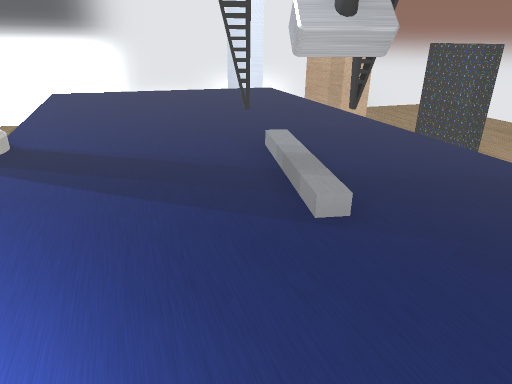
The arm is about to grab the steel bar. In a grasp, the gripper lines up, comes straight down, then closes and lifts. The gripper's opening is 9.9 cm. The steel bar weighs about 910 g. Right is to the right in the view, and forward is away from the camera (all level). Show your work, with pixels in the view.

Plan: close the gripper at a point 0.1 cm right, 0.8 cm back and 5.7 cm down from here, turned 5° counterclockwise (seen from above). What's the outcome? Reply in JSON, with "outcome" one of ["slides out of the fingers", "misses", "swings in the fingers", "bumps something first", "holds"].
Open fingertips: [250, 169] and [345, 165]
Their height above the table: 0.7 cm
Way in: clear.
The fingers overlap it by 1.2 cm from their tips.
Width at the pads: 2.8 cm
Once gripped, the pads press on it head-on.
Weight: about 910 g
Center of mass: [297, 162], 1.0 cm horizontally from the middle of where it's gripped
The pads can hold that.
Answer: {"outcome": "holds"}
